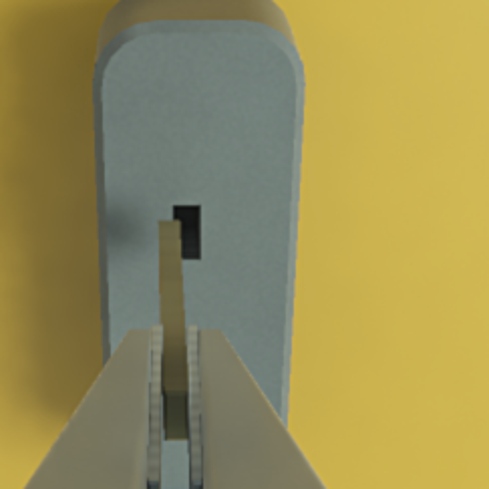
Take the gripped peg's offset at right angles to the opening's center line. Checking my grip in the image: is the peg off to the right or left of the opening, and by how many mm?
Left, 2.9 mm

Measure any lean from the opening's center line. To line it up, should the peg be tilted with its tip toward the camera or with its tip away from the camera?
Tilt it 6° with its tip away from the camera.

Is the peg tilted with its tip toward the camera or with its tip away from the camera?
It's tilted 6° with its tip toward the camera.

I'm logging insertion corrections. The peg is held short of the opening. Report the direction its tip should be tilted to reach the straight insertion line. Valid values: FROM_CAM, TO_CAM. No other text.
FROM_CAM

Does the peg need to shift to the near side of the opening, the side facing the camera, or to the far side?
far

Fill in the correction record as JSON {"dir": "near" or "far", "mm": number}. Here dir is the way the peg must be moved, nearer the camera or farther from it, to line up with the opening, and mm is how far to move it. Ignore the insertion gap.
{"dir": "far", "mm": 0.9}

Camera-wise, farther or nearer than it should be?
Nearer
